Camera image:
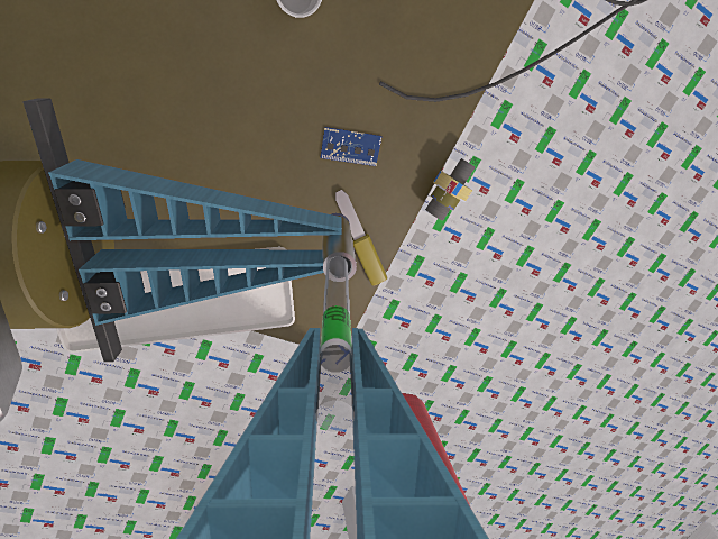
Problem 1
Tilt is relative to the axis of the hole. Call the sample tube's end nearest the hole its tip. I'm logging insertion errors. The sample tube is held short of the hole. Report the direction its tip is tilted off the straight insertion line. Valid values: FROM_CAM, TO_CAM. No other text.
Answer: FROM_CAM
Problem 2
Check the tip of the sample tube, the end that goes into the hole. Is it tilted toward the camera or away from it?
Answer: Away from it
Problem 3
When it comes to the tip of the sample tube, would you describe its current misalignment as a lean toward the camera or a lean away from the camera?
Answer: Away
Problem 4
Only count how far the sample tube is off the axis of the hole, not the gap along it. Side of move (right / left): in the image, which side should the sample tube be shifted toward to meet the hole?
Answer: Right
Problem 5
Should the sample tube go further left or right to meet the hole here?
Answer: right
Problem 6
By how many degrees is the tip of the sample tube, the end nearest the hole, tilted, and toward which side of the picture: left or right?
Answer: 2° to the right
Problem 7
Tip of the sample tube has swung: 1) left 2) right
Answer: 2
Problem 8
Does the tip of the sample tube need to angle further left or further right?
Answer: Further left
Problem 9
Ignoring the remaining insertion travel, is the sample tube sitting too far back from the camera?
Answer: No.
